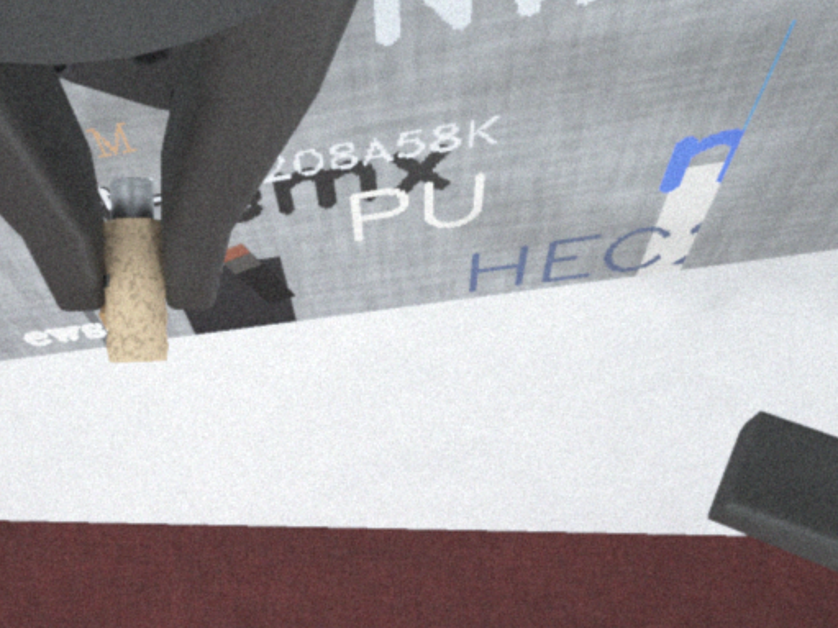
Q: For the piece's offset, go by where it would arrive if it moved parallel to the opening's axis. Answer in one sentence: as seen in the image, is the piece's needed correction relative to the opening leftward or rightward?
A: Its needed correction is rightward.
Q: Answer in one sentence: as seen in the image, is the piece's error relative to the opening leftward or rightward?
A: Its error is leftward.
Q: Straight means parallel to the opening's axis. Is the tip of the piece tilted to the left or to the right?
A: The tip is tilted to the left.
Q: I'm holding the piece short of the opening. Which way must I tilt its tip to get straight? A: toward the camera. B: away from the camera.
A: B
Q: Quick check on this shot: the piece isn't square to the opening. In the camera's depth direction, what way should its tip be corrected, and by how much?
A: Away from the camera, 26°
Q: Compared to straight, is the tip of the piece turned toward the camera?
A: Yes
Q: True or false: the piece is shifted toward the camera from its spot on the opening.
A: False
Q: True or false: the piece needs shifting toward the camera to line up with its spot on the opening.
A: True
